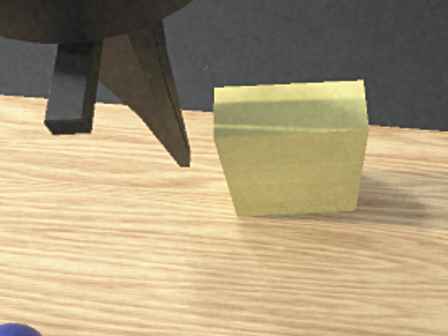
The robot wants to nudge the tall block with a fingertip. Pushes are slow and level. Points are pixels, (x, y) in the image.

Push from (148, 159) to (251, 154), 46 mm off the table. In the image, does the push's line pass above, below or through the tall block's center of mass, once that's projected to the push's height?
Through it

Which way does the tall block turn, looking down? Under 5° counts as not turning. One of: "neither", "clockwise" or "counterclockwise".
neither
